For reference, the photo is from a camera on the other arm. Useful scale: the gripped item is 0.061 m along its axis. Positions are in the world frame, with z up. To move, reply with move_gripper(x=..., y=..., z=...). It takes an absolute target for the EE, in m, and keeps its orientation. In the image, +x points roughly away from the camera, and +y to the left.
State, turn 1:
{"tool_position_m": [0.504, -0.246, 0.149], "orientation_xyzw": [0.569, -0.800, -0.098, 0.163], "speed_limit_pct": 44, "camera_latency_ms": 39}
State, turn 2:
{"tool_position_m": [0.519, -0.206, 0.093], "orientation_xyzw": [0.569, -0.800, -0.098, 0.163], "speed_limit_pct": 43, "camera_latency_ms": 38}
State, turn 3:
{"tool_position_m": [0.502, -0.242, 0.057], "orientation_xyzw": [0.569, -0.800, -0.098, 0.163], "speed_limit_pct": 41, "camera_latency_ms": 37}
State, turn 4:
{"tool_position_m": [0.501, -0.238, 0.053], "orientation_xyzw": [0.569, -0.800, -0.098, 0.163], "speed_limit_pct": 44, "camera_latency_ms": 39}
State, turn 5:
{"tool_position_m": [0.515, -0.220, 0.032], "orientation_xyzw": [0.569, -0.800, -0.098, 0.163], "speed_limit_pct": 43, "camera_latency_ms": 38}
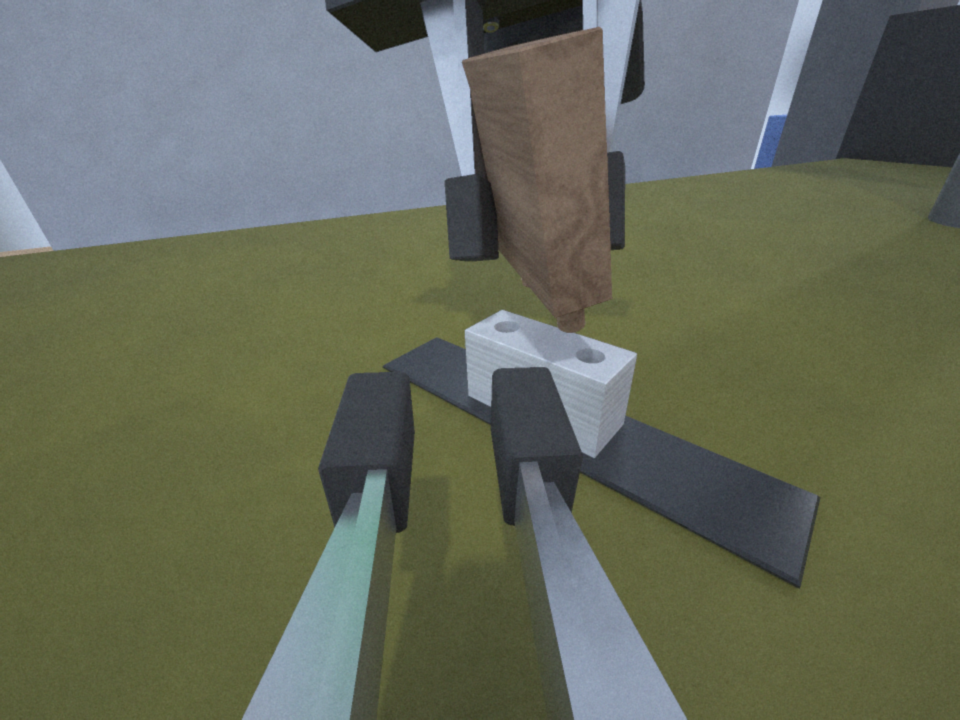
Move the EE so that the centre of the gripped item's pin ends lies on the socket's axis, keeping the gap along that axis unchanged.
move_gripper(x=0.512, y=-0.219, z=0.032)
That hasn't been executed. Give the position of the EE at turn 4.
[0.501, -0.238, 0.053]
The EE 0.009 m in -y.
move_gripper(x=0.515, y=-0.229, z=0.032)
